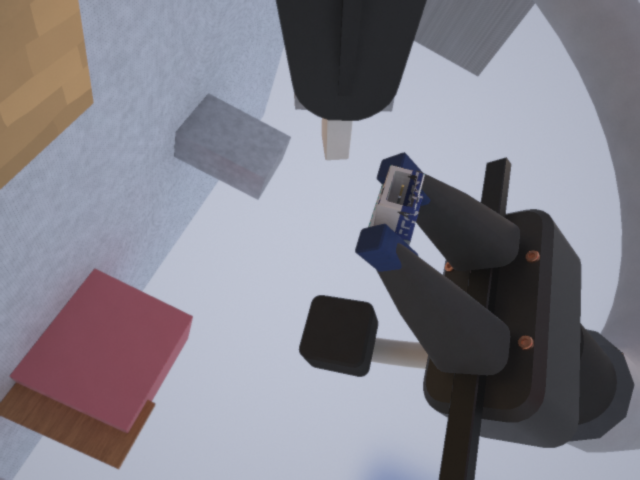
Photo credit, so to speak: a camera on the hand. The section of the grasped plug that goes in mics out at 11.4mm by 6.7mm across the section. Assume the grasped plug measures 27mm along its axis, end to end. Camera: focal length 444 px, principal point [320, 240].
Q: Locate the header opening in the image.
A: [402, 188]
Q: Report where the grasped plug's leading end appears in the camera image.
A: [334, 145]
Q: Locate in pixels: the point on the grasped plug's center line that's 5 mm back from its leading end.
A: [335, 132]
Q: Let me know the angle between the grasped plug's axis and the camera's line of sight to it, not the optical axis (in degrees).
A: 45.4°
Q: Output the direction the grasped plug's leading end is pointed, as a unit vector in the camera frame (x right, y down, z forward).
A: [-0.02, 0.55, 0.84]
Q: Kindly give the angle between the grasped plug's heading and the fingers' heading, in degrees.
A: 4.0°
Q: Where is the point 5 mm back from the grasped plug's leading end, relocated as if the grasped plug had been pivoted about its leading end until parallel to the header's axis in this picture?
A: [335, 133]
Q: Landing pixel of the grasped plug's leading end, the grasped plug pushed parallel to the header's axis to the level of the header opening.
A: [334, 160]
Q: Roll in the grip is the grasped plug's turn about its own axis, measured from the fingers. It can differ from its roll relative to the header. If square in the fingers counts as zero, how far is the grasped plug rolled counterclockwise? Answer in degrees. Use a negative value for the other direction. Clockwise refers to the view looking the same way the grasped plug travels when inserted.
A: 7.4
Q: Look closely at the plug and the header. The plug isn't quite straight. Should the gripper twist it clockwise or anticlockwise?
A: clockwise
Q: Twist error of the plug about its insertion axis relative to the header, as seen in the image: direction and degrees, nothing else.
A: counterclockwise 24.1°
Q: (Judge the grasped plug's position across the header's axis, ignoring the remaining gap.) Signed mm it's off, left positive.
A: 21 mm
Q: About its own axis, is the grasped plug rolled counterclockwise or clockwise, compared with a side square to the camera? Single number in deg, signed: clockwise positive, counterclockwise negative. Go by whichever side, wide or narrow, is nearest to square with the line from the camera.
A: -9.6
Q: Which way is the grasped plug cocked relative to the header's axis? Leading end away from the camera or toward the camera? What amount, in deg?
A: Toward, 2.9°
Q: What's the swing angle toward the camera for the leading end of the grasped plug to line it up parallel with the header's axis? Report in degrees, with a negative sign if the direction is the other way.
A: -2.9
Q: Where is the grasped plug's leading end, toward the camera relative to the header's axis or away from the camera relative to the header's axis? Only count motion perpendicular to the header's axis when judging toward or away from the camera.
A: Away
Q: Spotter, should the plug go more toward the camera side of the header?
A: Yes
